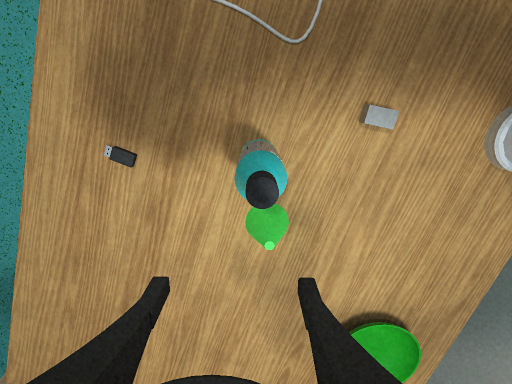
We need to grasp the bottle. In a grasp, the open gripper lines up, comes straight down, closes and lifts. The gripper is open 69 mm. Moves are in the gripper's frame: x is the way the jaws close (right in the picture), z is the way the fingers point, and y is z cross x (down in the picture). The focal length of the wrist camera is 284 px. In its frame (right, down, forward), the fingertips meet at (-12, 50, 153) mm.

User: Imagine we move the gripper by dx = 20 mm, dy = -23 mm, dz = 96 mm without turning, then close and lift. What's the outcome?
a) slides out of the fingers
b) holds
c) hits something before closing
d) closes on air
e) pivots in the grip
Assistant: b
